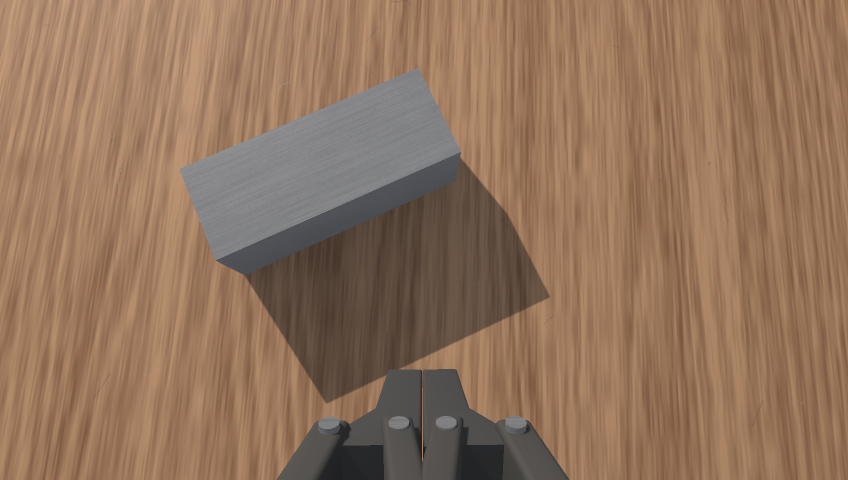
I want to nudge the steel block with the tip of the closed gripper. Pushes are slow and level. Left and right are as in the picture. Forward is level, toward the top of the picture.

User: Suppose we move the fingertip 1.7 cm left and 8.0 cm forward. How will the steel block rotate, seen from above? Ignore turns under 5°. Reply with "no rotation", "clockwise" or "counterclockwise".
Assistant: counterclockwise

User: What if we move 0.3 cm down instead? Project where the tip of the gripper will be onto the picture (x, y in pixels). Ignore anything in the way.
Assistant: [422, 399]

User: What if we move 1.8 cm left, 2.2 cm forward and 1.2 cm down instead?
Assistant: [361, 321]

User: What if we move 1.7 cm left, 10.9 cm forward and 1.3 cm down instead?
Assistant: [371, 56]

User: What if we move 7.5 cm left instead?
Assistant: [142, 399]
